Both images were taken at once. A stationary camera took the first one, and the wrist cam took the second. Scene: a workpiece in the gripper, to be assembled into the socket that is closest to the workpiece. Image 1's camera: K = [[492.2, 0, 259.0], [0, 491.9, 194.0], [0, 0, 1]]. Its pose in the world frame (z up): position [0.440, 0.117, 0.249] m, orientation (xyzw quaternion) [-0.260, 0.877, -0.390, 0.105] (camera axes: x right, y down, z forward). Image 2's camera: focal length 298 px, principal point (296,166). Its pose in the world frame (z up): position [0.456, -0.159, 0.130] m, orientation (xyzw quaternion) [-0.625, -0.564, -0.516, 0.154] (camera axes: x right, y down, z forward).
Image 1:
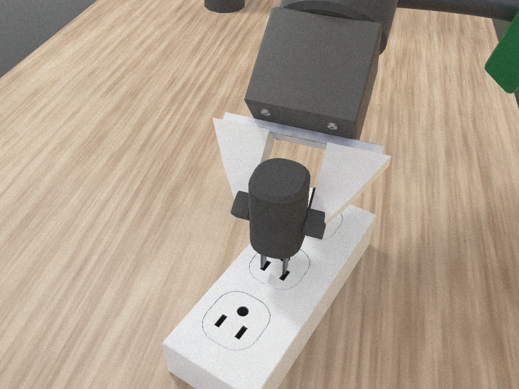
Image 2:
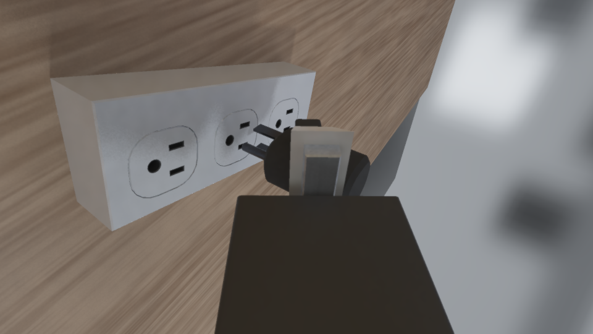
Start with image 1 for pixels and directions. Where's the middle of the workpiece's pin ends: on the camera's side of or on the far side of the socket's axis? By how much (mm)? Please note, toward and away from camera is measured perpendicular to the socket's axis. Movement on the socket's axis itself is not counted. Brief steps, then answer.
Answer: Image 1: tip at (277,260), socket at (279,264)
Image 2: tip at (251,141), socket at (237,137)
Let g be the gap along the axis, d the offset away from image 1's camera, and s the offset to the right in image 1
s ≈ -1.6 mm
In image 1 it looks 2.3 mm out along the axis: 0.64 g + 0.77 d = 2.3
In image 2 it looks 7.3 mm out along the axis: 0.8 g - 0.31 d - 0.52 s = 7.3
Solving: g = 7.0 mm, d = -2.8 mm
So: 2.8 mm to the camera's side
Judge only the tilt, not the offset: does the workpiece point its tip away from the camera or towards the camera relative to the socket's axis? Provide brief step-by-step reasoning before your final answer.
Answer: If it were straight, the workpiece would be seen about 40° from end-on
It's seen about 38° from end-on
Its back end leans 40 - 38 = 2° towards the camera, so its tip points away from the camera
So: away
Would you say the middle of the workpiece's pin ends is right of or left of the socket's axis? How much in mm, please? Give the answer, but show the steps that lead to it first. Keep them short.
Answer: Tip at (277,260), socket at (279,264)
Gap along the axis ≈ 7.0 mm
Pushed straight in, it lands at (276,267)
Its miss has a component of 2.9 px left
Scale that way ≈ 1.74 px/mm
Offset = 2.9 / 1.74 = 1.7 mm
So: 1.7 mm left
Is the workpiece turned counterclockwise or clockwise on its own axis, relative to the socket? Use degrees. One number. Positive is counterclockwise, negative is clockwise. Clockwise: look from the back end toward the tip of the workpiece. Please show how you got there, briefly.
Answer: Across its tip, its midline runs from (265,256) to (289,263)
Matched to the socket, that would run from (266,254) to (288,265)
So it's rolled about 13° counterclockwise
So: +13
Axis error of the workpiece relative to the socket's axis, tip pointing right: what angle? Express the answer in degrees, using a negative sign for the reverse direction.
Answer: +1
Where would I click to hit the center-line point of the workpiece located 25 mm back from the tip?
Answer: (278,230)
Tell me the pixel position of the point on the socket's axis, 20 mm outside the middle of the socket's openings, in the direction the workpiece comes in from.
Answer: (281,241)
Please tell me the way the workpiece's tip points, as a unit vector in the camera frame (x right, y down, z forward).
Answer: [0.01, 0.71, 0.70]
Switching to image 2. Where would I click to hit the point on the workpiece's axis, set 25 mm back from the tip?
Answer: (288,157)
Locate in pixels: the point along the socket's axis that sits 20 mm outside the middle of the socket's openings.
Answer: (265,151)
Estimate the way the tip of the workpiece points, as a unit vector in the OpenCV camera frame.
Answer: [-0.84, -0.38, 0.38]
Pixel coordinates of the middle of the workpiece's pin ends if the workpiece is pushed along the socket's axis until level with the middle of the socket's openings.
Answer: (241,136)
